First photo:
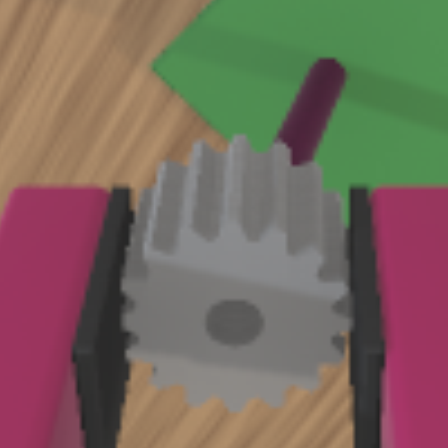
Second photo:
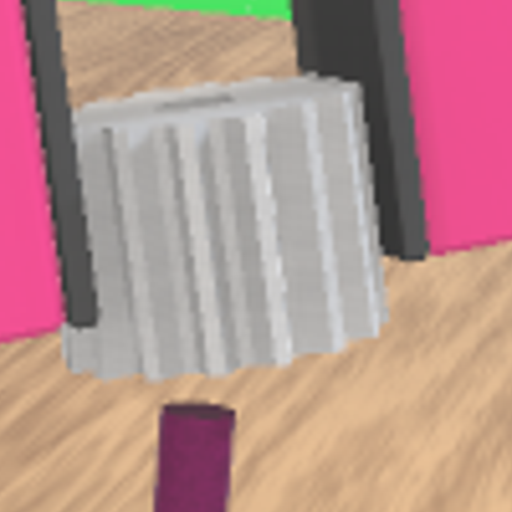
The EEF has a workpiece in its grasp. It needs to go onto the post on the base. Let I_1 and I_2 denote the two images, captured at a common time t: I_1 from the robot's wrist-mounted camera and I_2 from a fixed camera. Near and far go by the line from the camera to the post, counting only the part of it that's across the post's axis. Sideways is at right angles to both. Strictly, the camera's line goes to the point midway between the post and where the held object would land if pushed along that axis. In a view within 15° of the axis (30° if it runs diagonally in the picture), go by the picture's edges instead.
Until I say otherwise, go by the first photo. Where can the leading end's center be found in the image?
[241, 228]

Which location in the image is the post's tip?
[272, 195]

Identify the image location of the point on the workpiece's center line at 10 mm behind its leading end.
[237, 281]

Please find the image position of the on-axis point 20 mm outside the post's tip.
[229, 288]

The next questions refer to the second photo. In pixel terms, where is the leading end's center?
[226, 340]

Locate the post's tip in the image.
[198, 410]

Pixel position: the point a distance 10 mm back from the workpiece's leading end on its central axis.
[207, 200]

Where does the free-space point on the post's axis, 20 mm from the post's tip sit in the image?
[219, 123]

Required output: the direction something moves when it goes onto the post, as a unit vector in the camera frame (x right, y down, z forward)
[-0.08, 0.99, 0.13]

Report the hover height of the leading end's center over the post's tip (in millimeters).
4.5

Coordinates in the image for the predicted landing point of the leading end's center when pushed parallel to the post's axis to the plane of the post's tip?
[221, 403]

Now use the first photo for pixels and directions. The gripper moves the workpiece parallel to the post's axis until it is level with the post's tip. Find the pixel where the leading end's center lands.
[250, 209]

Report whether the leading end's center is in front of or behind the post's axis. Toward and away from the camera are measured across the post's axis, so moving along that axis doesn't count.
Behind

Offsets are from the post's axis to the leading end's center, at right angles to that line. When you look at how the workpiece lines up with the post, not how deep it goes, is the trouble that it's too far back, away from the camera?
Yes

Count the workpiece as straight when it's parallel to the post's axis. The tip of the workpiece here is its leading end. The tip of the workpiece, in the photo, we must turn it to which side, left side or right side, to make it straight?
right

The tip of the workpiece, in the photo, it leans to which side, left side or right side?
left

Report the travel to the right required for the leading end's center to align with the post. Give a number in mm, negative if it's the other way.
1.6
